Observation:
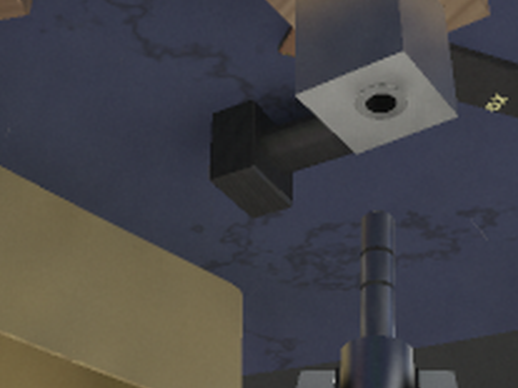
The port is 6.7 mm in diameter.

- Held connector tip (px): (377, 216)
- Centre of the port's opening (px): (381, 103)
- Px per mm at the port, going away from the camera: 2.9
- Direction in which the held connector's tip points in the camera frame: [0.00, -0.78, 0.63]
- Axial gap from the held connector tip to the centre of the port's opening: 27 mm
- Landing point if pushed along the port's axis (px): (370, 108)
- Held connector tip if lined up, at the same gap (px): (389, 212)
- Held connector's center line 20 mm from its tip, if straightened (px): (383, 308)

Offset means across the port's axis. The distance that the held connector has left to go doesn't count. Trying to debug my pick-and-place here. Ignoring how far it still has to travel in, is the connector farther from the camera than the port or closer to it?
Farther

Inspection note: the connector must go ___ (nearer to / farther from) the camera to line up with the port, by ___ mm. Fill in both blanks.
Nearer to, 1 mm

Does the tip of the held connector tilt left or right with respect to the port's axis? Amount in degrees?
Right, 3°
